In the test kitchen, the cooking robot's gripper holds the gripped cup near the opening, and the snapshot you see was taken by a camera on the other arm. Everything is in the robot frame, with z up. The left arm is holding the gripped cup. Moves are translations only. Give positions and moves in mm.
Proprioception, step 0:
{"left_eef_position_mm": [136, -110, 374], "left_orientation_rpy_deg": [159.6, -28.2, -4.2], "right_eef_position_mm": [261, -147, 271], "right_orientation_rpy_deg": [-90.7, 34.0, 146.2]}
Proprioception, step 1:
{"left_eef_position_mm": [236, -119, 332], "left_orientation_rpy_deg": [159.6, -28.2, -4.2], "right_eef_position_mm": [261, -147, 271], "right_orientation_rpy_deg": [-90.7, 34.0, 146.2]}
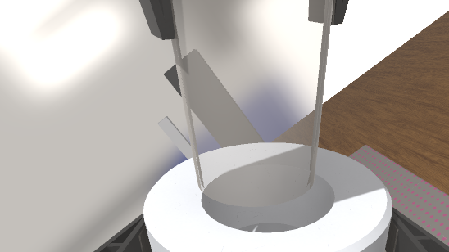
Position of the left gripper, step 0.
[136, -110, 374]
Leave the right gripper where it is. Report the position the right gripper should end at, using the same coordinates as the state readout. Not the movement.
[261, -147, 271]
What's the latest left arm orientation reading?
[159.6, -28.2, -4.2]
